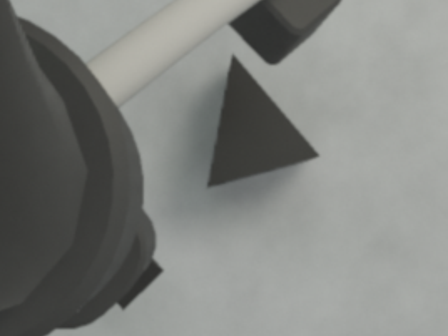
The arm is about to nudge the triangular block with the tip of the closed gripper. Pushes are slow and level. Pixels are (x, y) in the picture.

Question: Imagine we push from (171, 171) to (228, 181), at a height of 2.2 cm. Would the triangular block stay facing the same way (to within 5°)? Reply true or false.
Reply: false
